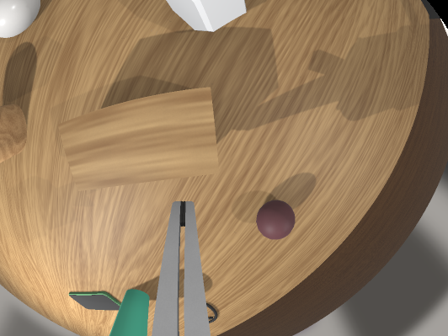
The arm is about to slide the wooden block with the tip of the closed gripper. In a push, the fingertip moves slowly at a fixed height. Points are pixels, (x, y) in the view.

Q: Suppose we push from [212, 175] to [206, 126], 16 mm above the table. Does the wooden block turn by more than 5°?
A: Yes
